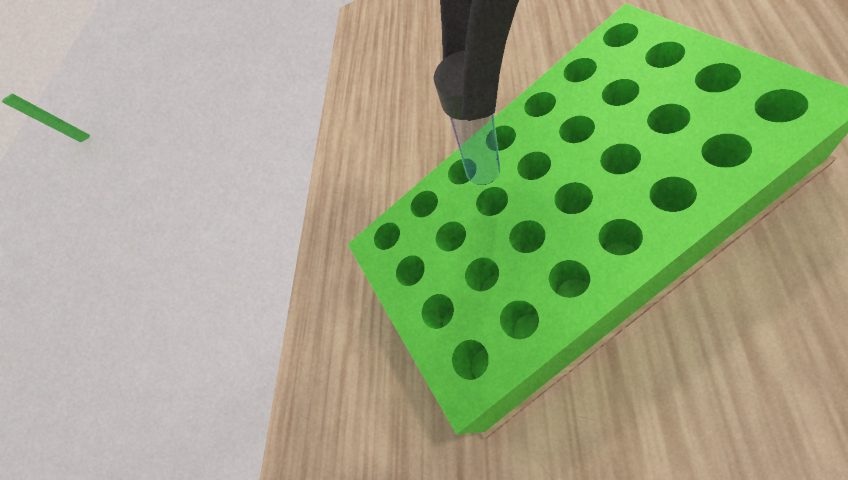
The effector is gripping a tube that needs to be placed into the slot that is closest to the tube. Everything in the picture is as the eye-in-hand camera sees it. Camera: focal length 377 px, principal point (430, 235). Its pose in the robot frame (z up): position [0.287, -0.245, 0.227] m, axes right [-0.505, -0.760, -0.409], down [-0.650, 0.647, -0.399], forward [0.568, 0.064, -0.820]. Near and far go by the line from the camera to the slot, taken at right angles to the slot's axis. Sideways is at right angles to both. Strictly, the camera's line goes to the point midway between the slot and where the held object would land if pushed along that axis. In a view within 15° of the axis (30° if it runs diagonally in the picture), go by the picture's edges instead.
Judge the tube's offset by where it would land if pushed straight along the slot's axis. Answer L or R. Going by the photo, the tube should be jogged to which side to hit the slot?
L
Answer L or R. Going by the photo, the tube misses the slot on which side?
R
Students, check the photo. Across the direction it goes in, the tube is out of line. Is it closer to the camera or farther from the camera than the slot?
Farther
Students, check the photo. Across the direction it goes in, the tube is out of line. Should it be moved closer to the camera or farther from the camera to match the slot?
Closer
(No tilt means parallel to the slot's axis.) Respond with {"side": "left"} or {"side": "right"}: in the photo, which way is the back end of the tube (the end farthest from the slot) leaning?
{"side": "right"}
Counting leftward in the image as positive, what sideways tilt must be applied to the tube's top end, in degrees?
9°
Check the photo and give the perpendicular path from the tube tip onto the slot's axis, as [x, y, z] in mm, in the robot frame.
[-4.5, 5.0, 0.0]
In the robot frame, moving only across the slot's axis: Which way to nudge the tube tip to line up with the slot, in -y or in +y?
+y
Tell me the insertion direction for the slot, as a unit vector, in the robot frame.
[0.00, 0.00, -1.00]
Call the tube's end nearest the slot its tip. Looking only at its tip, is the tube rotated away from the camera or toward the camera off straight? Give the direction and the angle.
Away from the camera, 7°
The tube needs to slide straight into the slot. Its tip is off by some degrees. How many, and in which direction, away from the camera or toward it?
7 degrees, away from the camera.
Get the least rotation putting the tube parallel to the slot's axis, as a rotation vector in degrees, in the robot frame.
[-7, 9, 0]
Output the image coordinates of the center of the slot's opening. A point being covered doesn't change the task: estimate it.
(491, 201)
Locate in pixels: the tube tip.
(483, 170)
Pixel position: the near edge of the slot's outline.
(498, 213)
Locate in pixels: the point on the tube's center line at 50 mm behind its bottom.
(469, 104)
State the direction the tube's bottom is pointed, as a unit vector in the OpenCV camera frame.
[0.23, 0.37, 0.90]
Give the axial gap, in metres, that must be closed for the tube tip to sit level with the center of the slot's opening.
0.020 m
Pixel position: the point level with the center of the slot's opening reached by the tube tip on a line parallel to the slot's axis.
(493, 190)
